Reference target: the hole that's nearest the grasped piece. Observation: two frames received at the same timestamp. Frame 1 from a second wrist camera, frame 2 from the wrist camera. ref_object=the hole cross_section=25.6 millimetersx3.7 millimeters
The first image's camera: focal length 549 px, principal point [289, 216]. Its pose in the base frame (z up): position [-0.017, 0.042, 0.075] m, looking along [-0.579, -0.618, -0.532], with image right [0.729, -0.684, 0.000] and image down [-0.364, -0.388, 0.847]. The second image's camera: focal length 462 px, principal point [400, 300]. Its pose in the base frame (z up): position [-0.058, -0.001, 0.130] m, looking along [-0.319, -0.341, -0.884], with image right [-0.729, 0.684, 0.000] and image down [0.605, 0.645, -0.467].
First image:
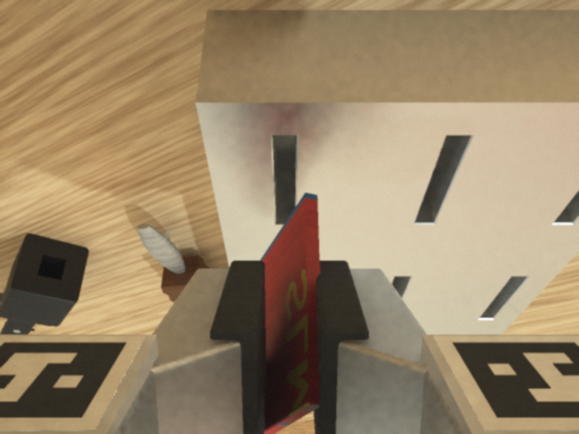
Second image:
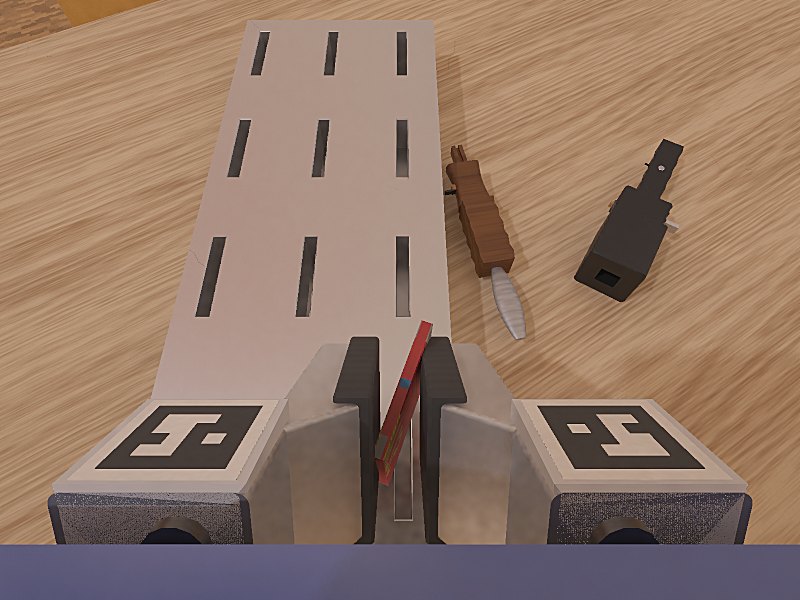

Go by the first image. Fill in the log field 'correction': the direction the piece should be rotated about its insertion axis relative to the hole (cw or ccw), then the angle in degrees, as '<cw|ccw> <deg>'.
ccw 20
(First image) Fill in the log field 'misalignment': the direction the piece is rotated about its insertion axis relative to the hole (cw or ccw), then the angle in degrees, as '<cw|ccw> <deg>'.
cw 20
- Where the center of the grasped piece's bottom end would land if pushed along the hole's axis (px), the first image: [285, 201]
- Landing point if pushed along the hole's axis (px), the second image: [402, 435]
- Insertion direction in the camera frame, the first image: [0.00, -0.85, 0.53]
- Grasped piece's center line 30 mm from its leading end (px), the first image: [285, 409]
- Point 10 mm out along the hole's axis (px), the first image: [284, 235]
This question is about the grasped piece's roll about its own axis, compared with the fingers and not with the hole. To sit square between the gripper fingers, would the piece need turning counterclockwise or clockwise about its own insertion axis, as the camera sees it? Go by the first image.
Counterclockwise
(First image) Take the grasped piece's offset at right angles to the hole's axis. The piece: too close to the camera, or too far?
Too far
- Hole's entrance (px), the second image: [403, 457]
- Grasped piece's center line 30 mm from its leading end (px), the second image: [403, 389]
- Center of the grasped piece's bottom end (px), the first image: [285, 230]
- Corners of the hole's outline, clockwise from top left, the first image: [272, 136], [296, 136], [295, 224], [275, 224]
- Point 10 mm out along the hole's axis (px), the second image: [403, 449]
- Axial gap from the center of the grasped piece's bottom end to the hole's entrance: 6.0 mm
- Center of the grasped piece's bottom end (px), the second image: [402, 429]
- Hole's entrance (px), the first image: [285, 185]
